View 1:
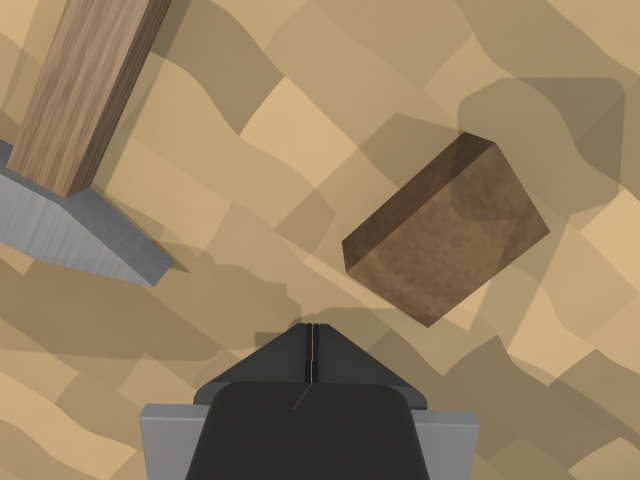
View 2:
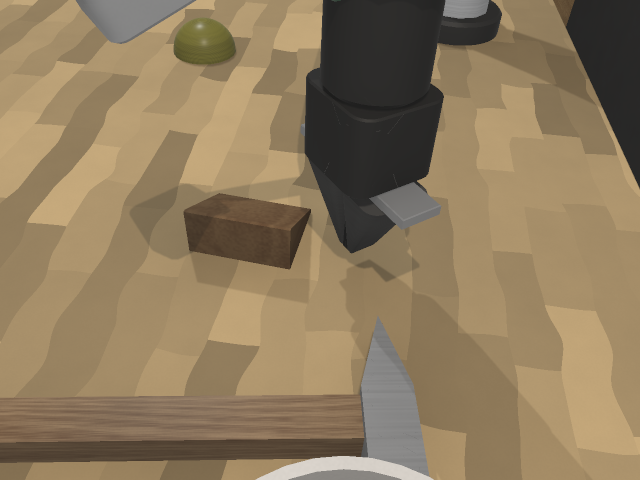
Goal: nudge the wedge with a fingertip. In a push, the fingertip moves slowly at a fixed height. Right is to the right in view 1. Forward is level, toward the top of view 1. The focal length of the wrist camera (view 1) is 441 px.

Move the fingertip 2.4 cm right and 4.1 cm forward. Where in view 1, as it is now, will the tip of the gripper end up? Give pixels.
(378, 239)

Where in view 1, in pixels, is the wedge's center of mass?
(439, 231)

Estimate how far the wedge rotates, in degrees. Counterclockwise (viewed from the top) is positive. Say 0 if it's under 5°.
-22
